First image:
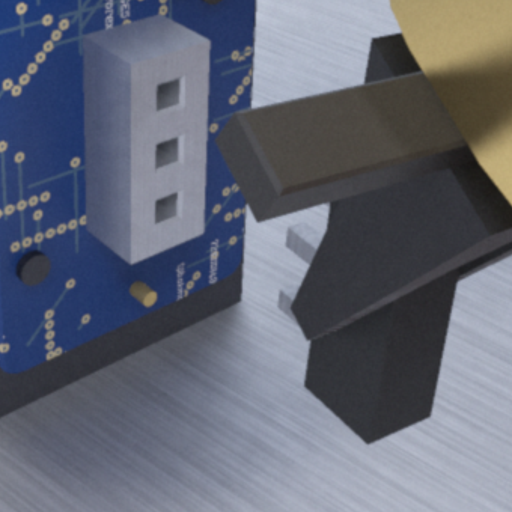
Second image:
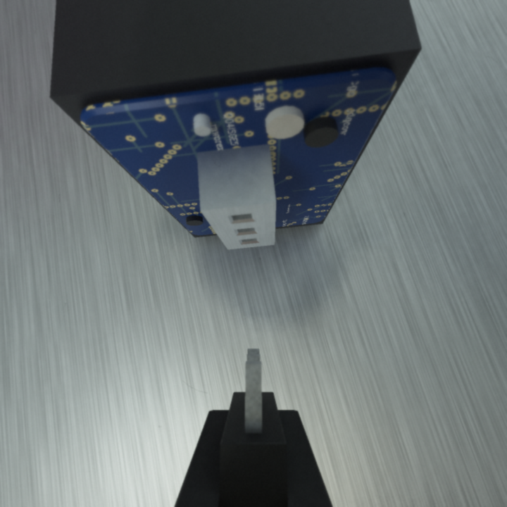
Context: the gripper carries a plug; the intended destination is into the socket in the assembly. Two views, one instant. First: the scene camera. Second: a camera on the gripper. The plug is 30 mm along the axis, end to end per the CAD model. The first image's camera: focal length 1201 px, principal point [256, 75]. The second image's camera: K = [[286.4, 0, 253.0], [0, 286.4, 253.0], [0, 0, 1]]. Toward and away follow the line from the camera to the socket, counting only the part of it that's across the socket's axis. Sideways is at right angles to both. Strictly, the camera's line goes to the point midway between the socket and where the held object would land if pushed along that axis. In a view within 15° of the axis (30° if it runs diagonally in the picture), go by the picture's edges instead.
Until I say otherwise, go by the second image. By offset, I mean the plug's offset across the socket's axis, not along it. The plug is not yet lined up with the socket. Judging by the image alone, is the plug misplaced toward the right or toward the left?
Toward the left
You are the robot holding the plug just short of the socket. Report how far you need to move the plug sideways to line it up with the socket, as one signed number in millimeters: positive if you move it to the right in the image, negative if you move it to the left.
+1.0 mm
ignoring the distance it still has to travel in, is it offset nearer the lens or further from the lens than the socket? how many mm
nearer the lens, 1.4 mm
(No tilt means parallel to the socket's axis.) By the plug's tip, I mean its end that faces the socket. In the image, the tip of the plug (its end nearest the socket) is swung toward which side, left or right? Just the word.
right
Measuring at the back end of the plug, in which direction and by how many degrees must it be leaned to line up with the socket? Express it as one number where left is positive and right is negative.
-5°
